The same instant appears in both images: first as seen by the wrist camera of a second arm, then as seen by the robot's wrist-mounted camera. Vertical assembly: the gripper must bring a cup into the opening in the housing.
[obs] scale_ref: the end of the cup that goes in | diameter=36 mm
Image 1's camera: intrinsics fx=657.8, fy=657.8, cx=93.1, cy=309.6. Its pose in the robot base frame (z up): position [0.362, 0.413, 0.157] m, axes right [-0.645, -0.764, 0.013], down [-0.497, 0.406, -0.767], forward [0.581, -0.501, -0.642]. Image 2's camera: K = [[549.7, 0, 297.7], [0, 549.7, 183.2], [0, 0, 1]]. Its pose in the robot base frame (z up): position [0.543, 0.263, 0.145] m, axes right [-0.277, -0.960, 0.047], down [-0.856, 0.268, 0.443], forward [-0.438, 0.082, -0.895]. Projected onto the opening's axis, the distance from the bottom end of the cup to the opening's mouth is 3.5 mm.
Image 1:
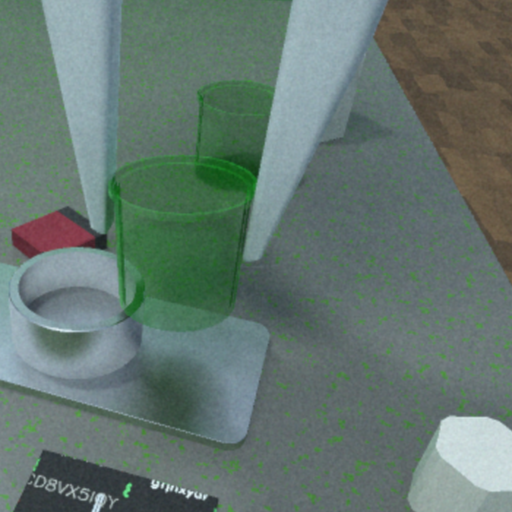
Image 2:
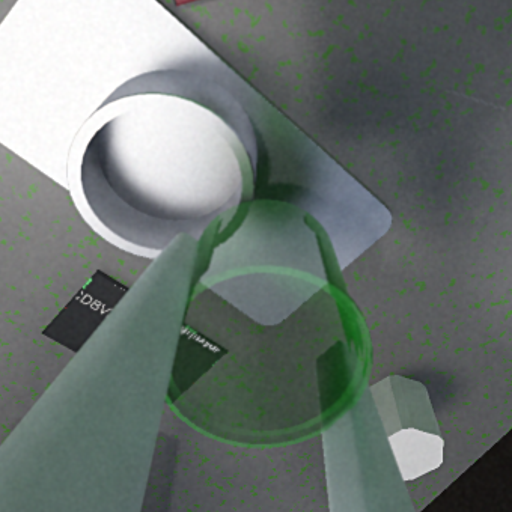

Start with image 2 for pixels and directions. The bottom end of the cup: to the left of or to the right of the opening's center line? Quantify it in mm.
right, 28.5 mm

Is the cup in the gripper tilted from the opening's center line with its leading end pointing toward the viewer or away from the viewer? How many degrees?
away, 6 degrees

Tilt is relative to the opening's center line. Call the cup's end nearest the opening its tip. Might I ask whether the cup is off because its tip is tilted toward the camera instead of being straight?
No

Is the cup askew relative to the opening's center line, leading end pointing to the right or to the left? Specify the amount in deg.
right, 1 degree

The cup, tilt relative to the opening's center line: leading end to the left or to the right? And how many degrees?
right, 1 degree

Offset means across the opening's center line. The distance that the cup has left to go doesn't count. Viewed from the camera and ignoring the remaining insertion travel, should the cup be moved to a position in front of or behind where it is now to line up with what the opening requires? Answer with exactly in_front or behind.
in_front
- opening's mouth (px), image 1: [77, 285]
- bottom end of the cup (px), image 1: [176, 297]
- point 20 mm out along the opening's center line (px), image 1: [77, 234]
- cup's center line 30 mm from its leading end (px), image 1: [181, 210]
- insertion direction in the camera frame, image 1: [-0.01, 0.77, 0.64]
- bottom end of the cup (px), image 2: [265, 264]
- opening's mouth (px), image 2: [161, 183]
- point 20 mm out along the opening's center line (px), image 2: [145, 225]
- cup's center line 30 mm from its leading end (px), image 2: [264, 335]
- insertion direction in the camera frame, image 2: [-0.05, -0.44, 0.90]
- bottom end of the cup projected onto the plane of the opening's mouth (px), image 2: [265, 257]
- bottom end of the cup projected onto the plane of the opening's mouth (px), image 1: [175, 306]
